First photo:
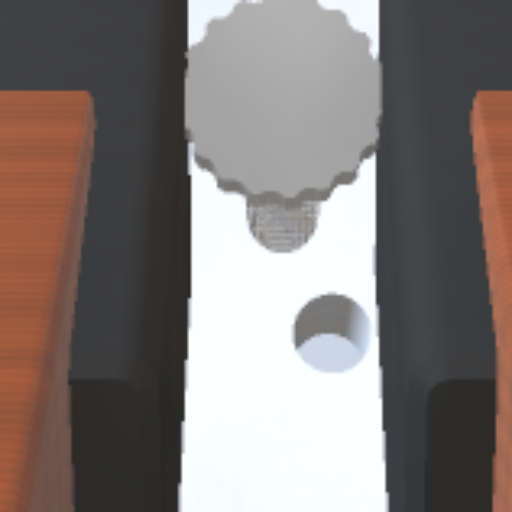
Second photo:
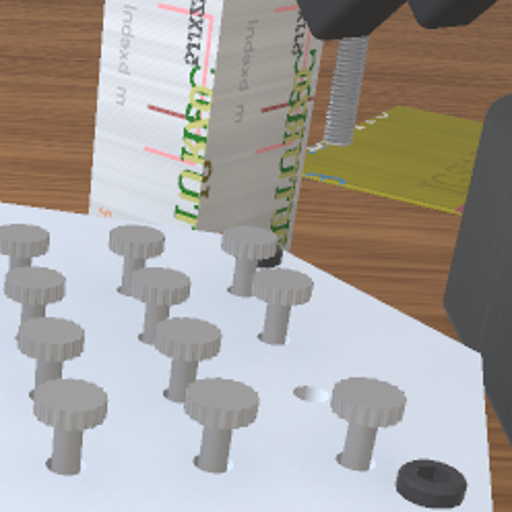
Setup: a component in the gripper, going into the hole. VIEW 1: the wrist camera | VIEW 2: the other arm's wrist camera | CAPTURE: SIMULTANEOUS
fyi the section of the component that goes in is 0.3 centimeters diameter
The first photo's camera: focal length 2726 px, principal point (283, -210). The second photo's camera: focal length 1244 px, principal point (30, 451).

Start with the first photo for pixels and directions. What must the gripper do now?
Shift the component 3 mm to the right. Then guide it straight in.
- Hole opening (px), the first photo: (332, 333)
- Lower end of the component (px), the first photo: (282, 218)
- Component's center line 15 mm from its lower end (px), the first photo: (282, 135)
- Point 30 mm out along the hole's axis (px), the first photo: (344, 221)
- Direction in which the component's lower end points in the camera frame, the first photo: [0.00, 0.35, 0.94]
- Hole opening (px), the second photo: (311, 394)
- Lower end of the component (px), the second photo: (337, 142)
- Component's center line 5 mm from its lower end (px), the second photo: (345, 91)
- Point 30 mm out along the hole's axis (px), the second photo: (358, 129)
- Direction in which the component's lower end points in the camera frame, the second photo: [-0.05, 0.87, 0.49]
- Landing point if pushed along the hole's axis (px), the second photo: (292, 398)
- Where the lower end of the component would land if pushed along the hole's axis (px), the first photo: (282, 327)
